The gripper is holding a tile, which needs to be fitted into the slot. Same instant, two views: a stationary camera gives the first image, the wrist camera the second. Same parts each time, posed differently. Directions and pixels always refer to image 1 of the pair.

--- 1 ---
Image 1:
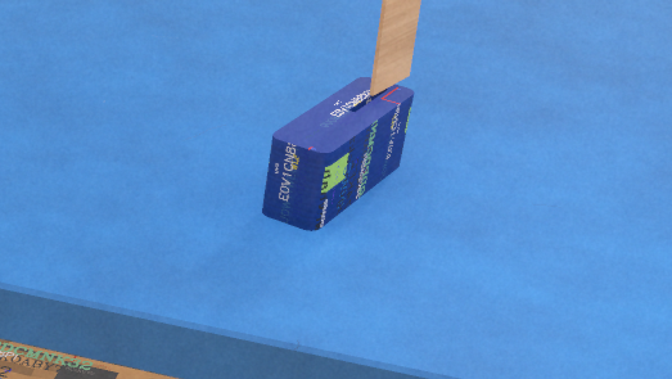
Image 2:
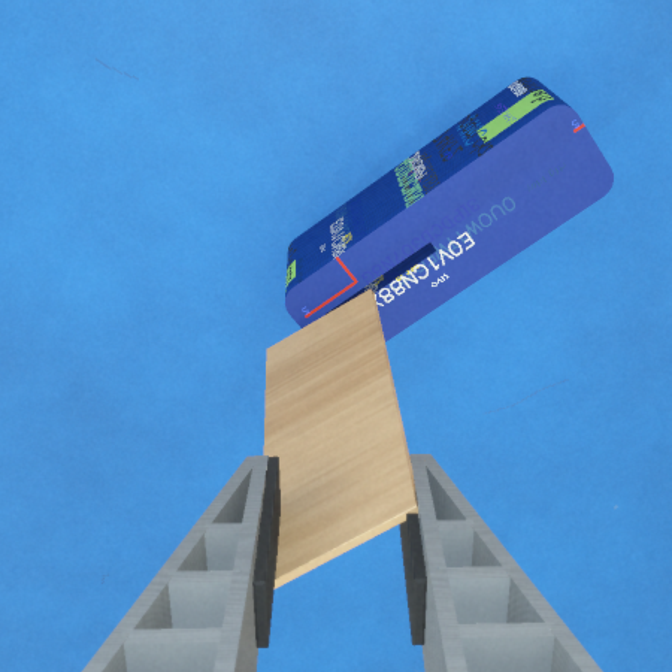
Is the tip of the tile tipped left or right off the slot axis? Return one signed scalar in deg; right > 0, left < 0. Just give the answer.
2
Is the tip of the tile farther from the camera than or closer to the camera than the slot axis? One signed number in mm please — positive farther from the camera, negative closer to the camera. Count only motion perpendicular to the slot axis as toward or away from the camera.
19.2
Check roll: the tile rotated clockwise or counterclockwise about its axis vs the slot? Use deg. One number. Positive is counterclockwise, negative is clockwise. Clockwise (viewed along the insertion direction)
-5
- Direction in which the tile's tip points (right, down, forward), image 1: [0.01, 0.83, 0.55]

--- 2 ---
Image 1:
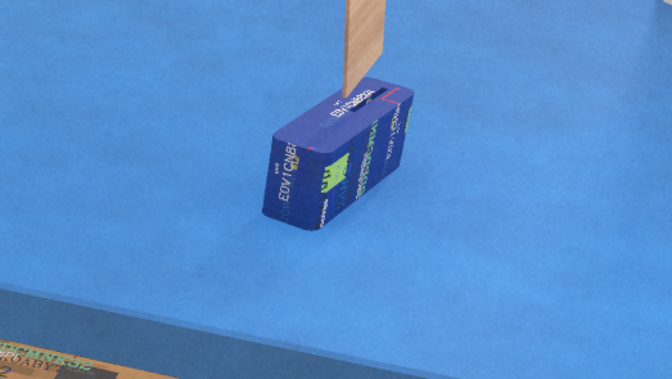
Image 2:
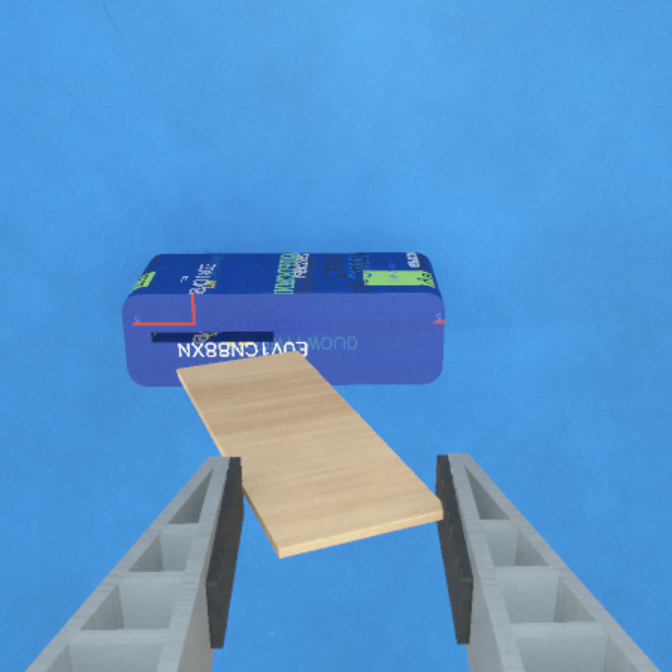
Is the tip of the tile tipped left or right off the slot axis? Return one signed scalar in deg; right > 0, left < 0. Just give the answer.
5
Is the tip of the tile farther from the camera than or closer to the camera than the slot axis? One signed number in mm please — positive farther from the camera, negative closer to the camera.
-8.2
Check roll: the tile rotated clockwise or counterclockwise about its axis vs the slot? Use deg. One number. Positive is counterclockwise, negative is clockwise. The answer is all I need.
0
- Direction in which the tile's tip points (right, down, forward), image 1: [0.15, 0.59, 0.79]

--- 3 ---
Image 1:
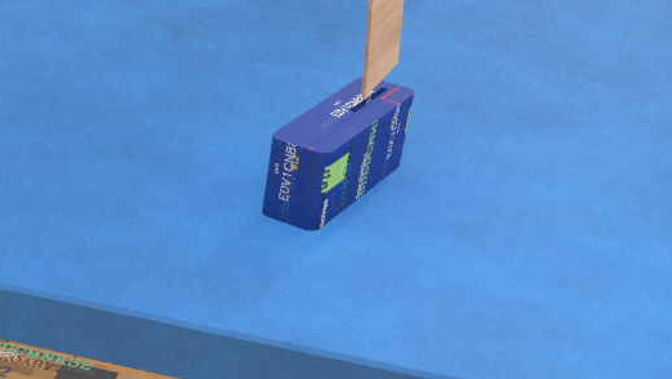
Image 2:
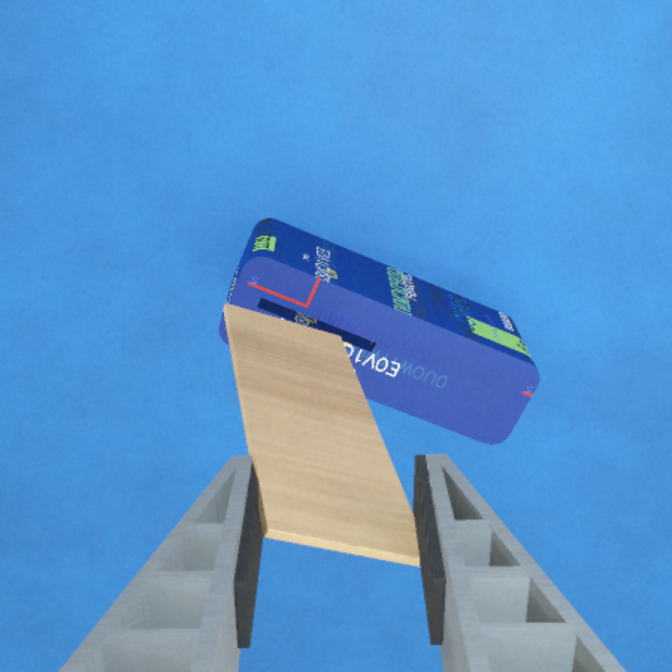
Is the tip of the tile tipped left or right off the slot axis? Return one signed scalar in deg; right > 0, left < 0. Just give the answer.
5
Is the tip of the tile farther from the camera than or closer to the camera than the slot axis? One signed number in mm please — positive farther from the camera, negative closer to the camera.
10.0
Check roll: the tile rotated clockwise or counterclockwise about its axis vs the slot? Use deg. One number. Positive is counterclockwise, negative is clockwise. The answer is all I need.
1
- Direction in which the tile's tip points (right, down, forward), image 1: [0.11, 0.72, 0.69]

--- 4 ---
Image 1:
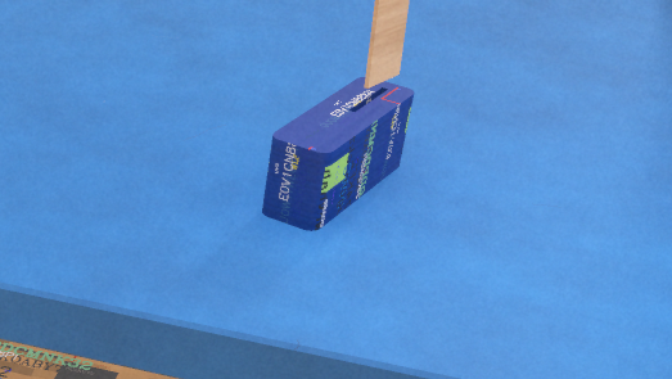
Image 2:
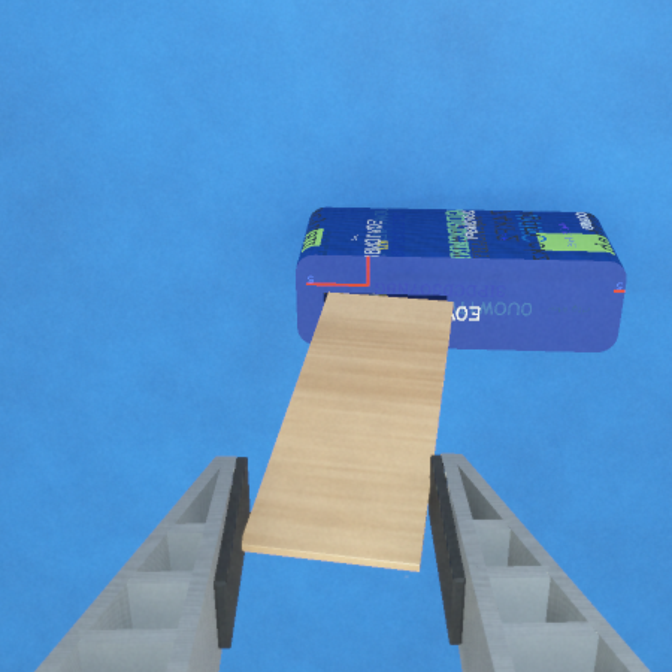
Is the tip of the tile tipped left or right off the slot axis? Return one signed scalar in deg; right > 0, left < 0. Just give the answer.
3
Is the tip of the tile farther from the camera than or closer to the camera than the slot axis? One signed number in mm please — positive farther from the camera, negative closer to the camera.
-3.7
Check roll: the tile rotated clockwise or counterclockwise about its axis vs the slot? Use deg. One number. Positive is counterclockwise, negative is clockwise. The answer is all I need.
0
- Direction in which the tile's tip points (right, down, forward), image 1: [-0.01, 0.89, 0.45]

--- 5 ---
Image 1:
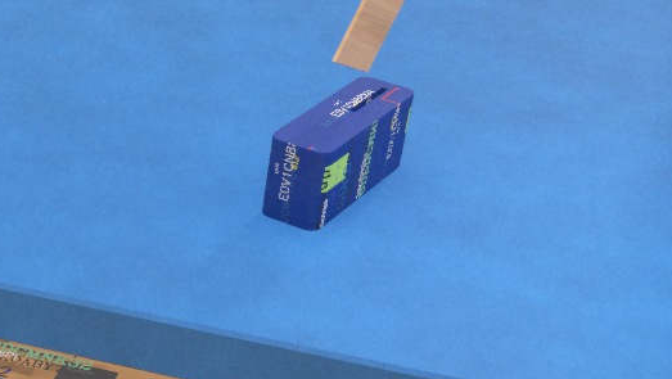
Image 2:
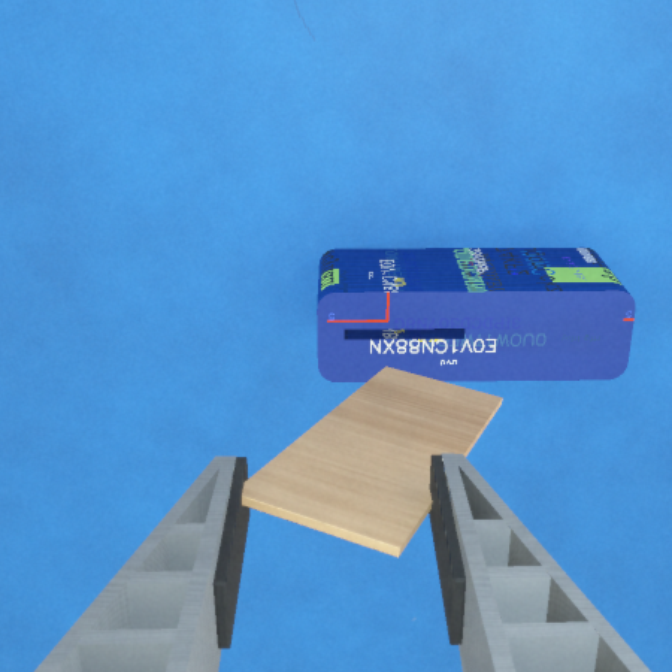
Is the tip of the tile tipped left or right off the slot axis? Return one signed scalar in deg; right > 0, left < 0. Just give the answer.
-17
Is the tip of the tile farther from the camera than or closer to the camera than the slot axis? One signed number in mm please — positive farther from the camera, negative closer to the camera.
-6.3
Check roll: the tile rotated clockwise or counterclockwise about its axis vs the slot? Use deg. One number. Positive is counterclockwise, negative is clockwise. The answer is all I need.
-7
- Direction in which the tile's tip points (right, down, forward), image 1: [-0.39, 0.85, 0.36]

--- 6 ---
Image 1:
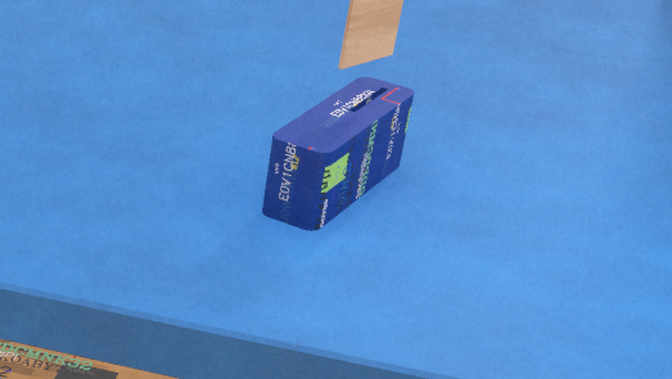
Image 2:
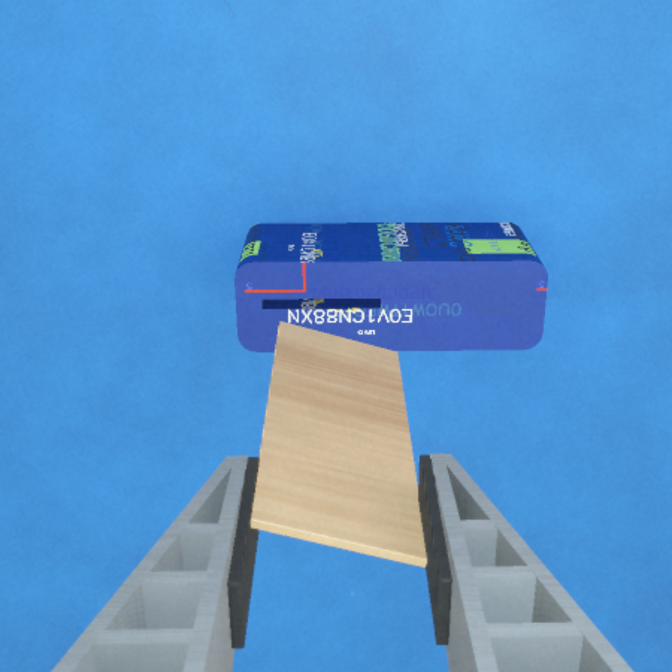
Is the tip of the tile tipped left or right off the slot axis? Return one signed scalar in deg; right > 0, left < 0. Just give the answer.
0
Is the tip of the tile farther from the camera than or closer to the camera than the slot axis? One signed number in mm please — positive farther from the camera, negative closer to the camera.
-3.8
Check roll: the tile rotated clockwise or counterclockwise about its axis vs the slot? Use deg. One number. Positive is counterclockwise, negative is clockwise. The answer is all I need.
-17
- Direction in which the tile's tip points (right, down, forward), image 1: [-0.03, 0.82, 0.58]
